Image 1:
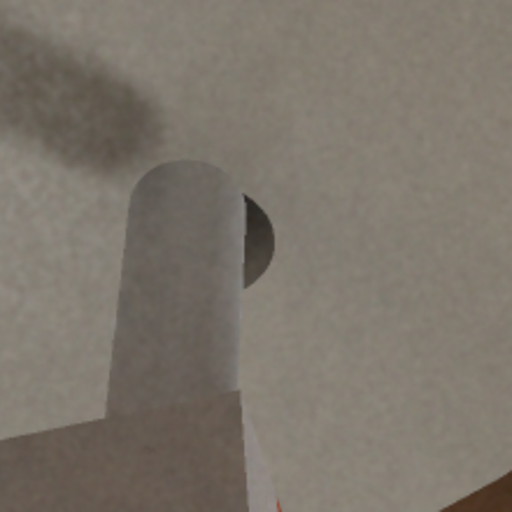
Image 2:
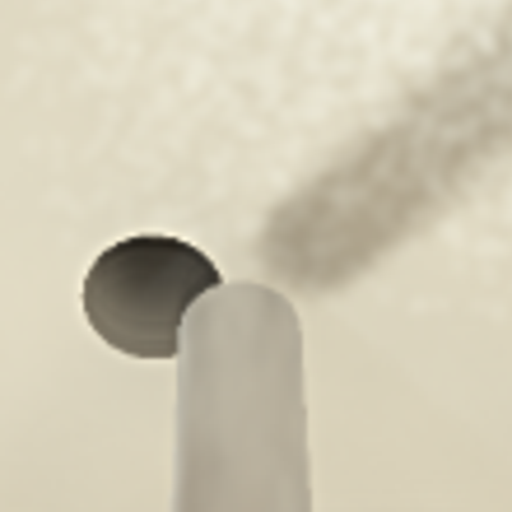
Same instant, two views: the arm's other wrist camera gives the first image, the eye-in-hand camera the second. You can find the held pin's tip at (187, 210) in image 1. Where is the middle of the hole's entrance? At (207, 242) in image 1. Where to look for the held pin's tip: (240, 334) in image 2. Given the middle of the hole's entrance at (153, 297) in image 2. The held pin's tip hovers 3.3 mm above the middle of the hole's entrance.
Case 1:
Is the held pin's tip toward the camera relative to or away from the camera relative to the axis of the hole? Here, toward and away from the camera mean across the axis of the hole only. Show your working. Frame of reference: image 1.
Image 1: tip at (187, 210), hole at (207, 242)
Image 2: tip at (240, 334), hole at (153, 297)
Let g be the gap along the axis, d the offset away from image 1's camera, and s the offset to the right in image 1
s ≈ -1.0 mm
In image 1 it looks -1.4 mm out along the axis: 0.54 g + 0.84 d + 0.01 s = -1.4
In image 2 it looks 4.0 mm across the axis (right is positive): -0.97 d - 0.26 s = 4.0
Solving: g = 3.4 mm, d = -3.9 mm
Answer: toward
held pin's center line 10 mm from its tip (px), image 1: (177, 334)
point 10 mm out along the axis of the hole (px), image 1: (199, 363)
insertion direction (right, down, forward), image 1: [0.06, -0.57, 0.82]
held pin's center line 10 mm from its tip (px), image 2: (240, 439)
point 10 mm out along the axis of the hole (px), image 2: (145, 396)
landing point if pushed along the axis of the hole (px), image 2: (240, 303)
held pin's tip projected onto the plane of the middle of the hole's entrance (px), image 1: (190, 172)
